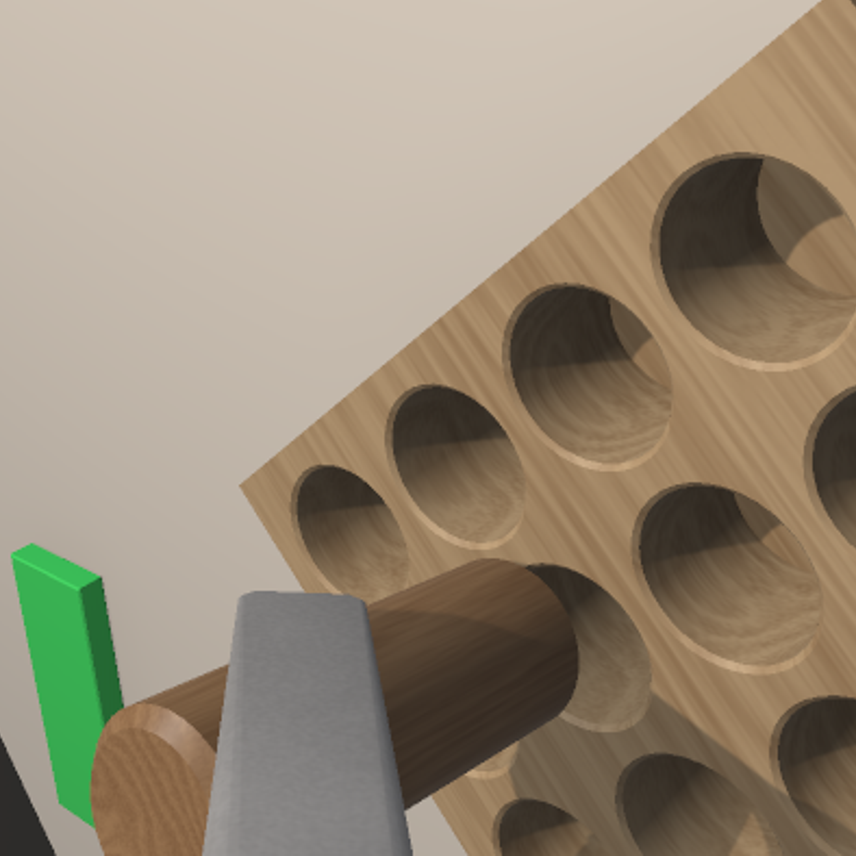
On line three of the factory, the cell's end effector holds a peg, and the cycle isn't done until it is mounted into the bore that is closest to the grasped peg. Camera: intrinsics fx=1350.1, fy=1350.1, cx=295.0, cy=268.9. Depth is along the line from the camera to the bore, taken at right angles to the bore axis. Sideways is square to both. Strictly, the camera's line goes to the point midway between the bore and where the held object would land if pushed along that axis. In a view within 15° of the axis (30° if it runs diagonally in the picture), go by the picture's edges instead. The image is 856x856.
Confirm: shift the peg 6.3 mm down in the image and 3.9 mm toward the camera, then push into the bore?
No. Swing the peg's rear end 6° down in the image and 12° away from the camera, pivoting on its leading end. Then make that move, and guide it straight in.
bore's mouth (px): (571, 648)
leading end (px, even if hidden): (511, 638)
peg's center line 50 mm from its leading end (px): (279, 758)
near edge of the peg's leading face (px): (556, 602)
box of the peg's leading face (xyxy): [453, 568, 573, 708]
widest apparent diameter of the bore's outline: 183 px
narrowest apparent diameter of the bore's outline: 117 px
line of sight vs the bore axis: 47°
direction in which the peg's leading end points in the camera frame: [0.67, -0.08, 0.74]
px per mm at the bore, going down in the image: 7.4
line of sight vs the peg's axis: 38°
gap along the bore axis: 4.4 mm
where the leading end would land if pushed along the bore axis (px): (529, 624)
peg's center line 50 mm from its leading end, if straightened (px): (267, 834)
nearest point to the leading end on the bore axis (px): (554, 662)
